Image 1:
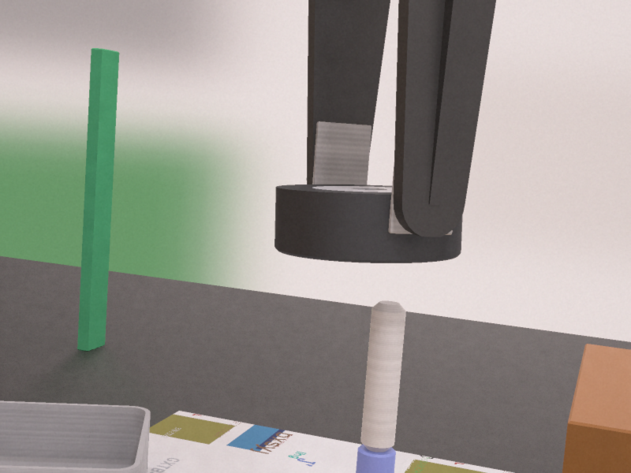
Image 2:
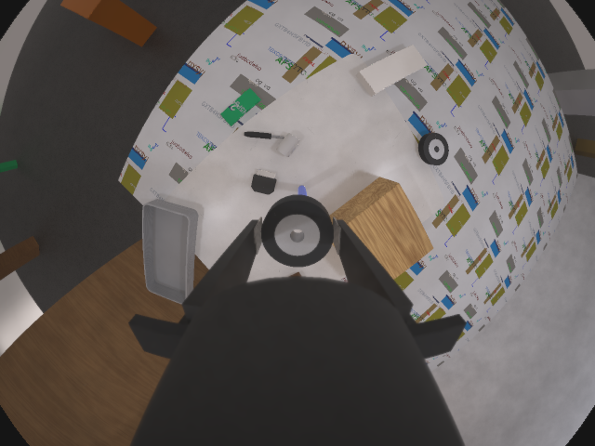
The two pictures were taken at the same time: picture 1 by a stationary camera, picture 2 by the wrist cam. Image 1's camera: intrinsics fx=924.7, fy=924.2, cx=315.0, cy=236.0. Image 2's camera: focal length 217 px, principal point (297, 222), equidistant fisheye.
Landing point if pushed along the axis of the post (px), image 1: (363, 298)
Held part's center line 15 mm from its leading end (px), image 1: (368, 197)

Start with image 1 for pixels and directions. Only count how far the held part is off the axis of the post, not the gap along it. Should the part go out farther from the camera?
No

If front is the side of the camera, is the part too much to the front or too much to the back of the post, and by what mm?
Too much to the back, 2.5 mm.
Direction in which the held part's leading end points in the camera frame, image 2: [0.04, -0.35, 0.94]

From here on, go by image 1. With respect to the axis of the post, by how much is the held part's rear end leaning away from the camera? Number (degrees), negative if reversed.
1
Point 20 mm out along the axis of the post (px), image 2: (305, 222)
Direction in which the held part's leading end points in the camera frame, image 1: [-0.03, 0.99, 0.10]
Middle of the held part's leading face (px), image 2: (298, 226)
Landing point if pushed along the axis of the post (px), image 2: (298, 221)
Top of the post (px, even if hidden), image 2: (304, 215)
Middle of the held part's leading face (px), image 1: (367, 251)
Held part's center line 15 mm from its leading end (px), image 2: (297, 234)
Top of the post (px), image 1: (389, 302)

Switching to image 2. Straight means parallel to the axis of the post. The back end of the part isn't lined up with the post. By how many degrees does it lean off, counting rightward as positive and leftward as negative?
-2°
